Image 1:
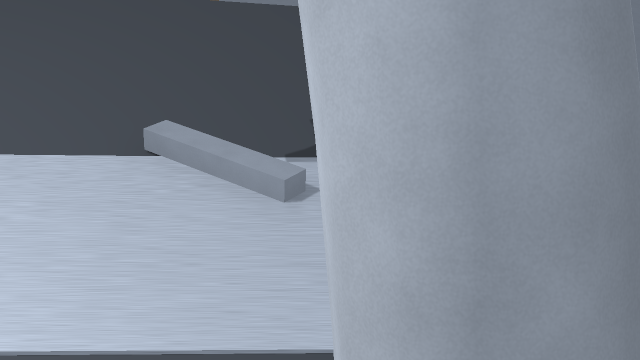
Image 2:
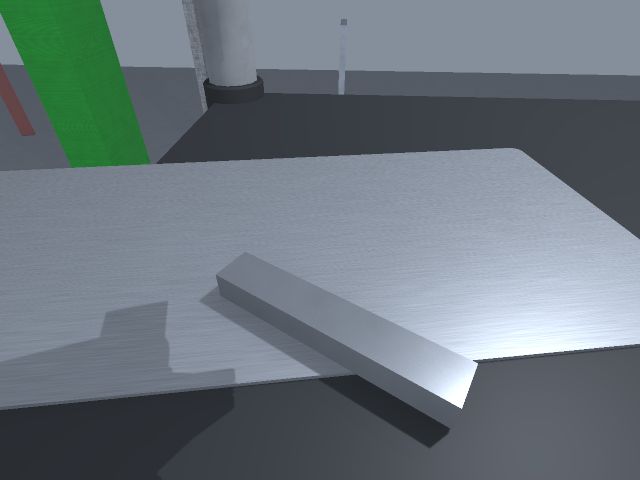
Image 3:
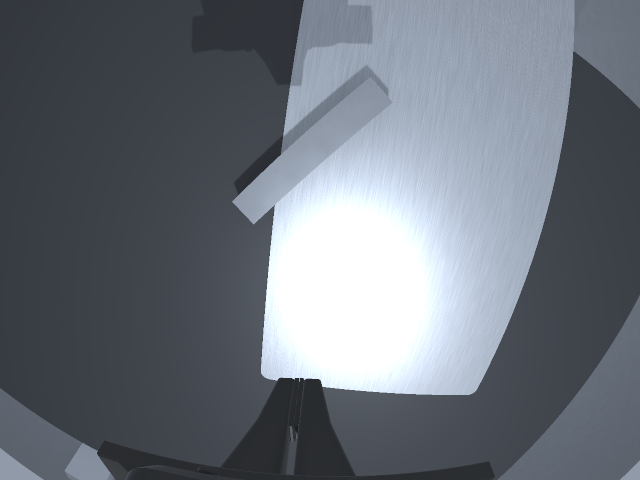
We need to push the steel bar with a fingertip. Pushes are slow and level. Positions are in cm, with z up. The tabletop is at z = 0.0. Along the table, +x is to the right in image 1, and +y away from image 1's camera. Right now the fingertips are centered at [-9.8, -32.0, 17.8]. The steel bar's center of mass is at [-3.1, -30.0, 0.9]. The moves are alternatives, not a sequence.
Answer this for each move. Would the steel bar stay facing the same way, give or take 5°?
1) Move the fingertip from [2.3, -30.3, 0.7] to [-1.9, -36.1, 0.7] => No.
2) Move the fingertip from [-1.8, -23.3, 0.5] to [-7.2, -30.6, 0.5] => No.
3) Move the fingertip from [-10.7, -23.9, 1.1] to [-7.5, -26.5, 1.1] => Yes.
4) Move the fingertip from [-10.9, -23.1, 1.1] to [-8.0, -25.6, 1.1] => Yes.
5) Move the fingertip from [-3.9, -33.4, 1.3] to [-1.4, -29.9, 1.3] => No.
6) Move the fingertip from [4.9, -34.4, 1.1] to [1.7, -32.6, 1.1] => Yes.
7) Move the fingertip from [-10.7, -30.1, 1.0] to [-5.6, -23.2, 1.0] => No.
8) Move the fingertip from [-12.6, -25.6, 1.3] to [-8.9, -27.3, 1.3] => Yes.
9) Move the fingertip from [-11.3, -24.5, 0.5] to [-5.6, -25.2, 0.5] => No.
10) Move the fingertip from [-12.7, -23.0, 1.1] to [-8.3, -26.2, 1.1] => Yes.
